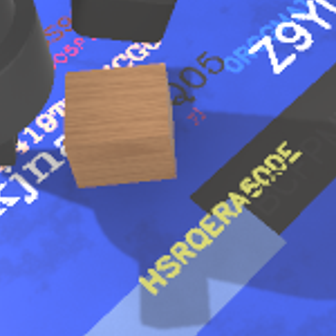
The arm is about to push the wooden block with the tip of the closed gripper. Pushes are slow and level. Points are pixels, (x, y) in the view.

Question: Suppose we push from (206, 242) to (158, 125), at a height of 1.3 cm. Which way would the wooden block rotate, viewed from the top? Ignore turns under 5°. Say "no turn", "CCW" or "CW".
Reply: CCW
